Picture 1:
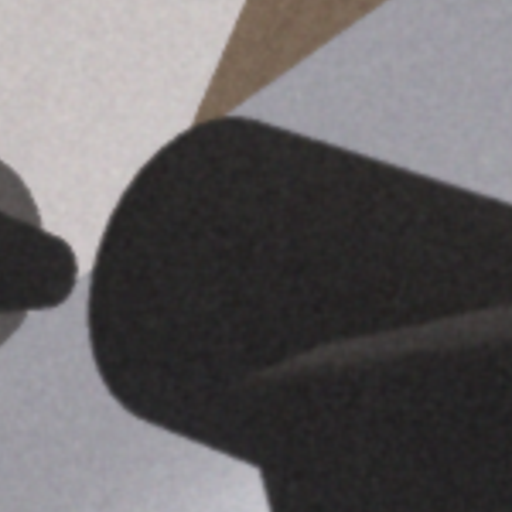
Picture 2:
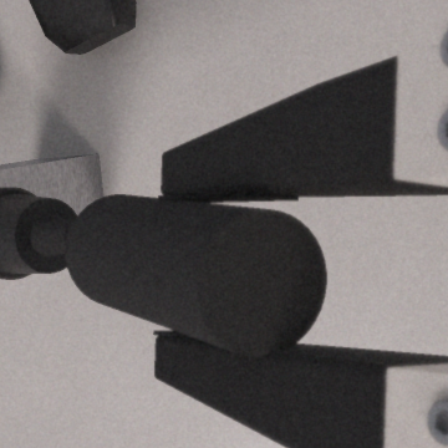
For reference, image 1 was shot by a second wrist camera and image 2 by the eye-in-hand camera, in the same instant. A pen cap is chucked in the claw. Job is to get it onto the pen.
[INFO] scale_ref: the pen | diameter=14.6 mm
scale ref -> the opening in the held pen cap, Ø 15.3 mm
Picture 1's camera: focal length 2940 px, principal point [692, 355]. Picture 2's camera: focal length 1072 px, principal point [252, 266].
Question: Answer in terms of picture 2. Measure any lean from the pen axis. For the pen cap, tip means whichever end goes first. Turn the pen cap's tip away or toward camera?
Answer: toward
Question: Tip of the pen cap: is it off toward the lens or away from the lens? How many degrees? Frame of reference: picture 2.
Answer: Away from the lens, 11°
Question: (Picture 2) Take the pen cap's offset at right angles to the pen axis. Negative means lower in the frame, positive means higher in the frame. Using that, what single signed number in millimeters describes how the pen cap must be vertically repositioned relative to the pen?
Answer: +2 mm
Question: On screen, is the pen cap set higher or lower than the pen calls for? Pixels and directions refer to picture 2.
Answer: lower
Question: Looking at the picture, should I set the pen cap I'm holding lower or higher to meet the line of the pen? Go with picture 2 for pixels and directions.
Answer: higher
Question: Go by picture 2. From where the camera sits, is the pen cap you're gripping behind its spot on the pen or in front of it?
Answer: Behind
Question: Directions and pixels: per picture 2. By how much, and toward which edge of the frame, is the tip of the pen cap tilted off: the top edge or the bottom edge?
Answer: 3° toward the top edge
